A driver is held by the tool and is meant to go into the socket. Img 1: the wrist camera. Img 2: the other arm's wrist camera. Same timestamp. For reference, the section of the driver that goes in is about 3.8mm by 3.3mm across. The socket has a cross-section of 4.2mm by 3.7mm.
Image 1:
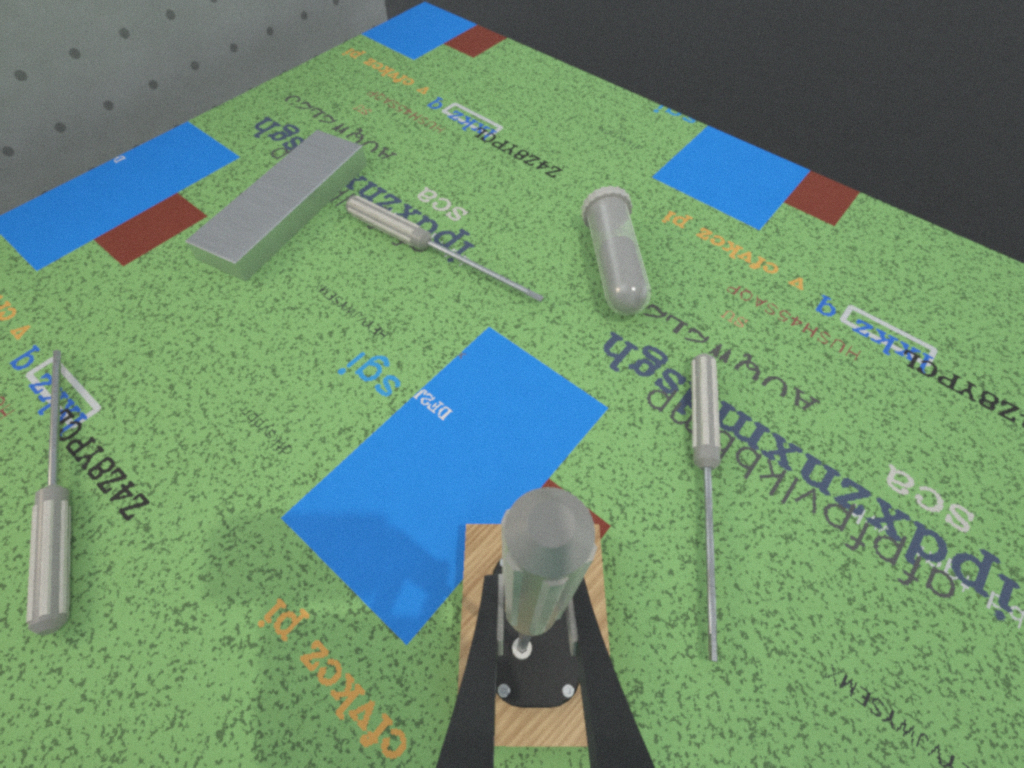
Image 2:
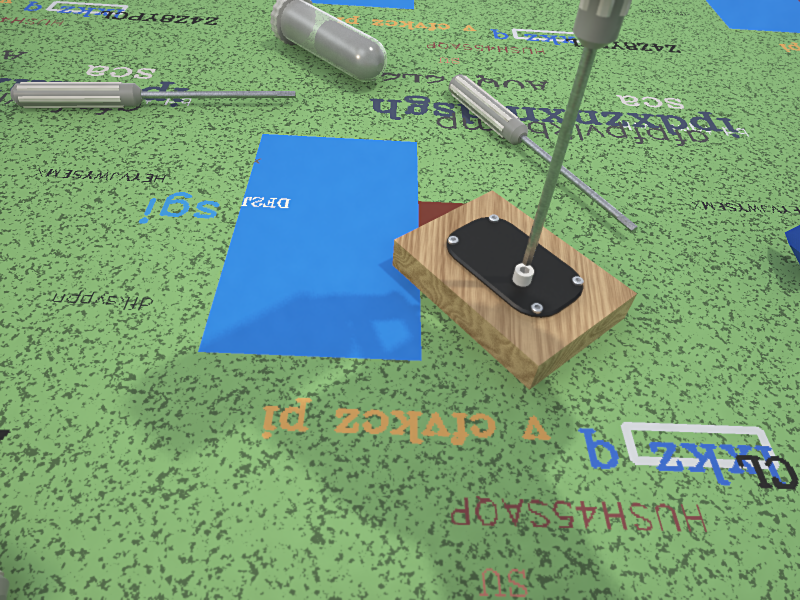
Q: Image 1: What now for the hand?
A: It's lined up and straight, so push it straight in.
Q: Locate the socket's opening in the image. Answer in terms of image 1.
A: [522, 647]
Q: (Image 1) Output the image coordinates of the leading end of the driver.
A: [522, 646]
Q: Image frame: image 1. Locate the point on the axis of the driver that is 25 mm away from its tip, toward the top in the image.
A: [524, 638]
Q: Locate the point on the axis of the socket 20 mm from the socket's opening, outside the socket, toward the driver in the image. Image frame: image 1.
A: [523, 641]
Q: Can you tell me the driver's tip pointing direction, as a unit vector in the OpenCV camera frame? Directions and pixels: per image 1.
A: [-0.01, 0.52, 0.85]
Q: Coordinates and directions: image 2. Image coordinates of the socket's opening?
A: [524, 269]
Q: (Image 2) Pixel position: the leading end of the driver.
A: [526, 263]
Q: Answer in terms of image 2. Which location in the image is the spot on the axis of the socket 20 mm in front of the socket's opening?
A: [536, 230]
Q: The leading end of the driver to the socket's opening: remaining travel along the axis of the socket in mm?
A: 3.7 mm
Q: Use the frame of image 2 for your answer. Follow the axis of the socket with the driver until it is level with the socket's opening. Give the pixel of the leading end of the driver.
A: [524, 270]
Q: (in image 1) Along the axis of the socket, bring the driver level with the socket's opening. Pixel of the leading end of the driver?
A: [522, 647]
